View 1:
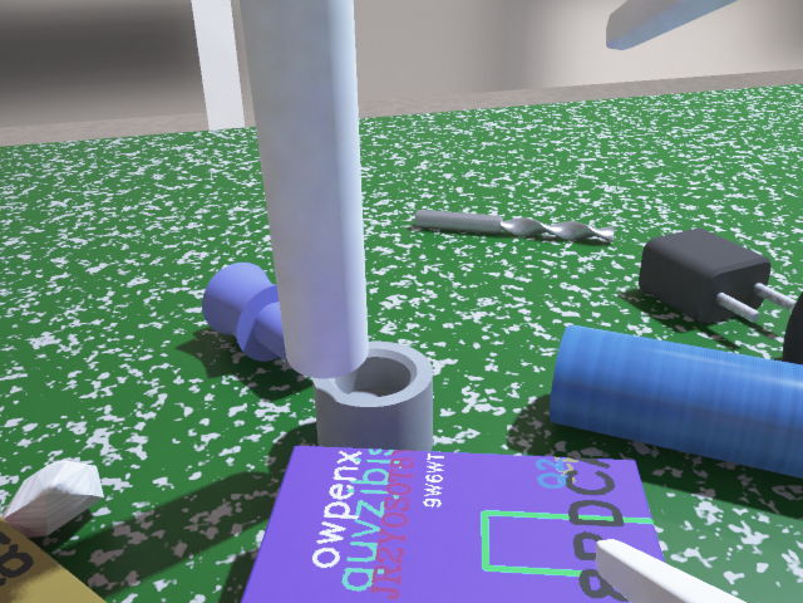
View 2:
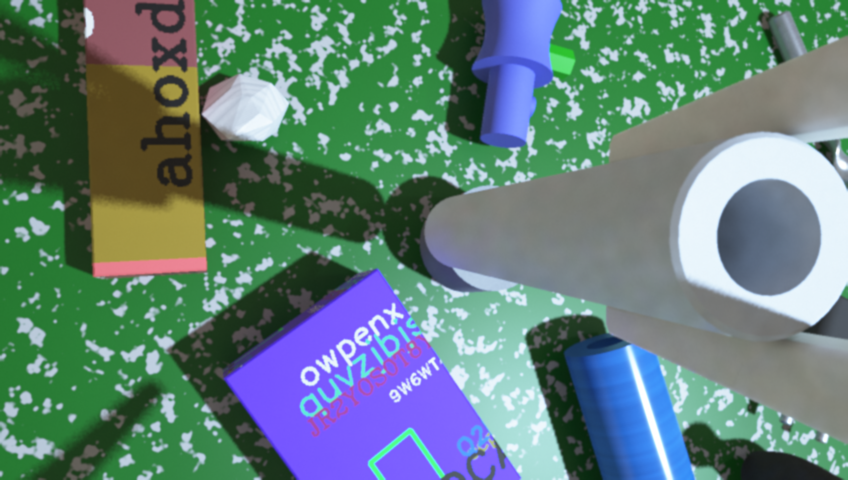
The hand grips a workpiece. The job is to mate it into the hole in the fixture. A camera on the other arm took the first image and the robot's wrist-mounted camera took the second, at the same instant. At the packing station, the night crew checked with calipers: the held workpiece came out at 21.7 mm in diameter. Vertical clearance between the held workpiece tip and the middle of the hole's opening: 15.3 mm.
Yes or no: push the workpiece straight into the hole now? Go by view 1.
No. Tilt the workpiece's rear end 9.3° away from the camera, pivoting on its leading end. Shift the workpiece 12 mm right and 12 mm away from the camera. Then slide it straight in.

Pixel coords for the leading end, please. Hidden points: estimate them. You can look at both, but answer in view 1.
(327, 350)

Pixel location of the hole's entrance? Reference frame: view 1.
(372, 371)

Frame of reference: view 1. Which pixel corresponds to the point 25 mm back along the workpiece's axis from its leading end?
(320, 272)

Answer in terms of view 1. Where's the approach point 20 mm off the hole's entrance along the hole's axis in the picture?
(370, 310)

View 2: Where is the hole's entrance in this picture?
(493, 237)

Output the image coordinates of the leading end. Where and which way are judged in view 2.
(460, 232)

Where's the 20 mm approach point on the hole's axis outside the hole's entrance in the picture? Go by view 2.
(519, 231)

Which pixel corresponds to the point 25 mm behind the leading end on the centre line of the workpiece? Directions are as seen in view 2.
(482, 232)

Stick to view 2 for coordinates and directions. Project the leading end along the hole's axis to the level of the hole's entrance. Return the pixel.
(443, 237)

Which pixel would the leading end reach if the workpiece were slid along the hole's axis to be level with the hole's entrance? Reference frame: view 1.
(331, 398)

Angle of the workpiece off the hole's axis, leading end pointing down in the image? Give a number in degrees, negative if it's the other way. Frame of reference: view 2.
-4.4
